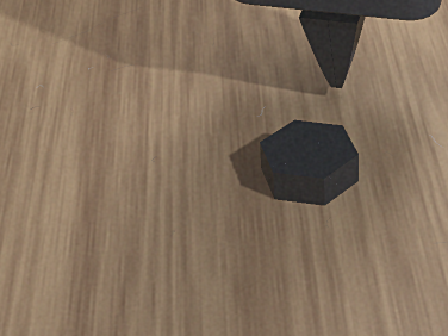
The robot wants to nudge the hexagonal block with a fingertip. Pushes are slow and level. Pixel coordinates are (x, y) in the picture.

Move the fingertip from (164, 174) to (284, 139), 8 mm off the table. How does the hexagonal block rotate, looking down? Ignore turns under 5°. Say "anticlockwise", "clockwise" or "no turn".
clockwise
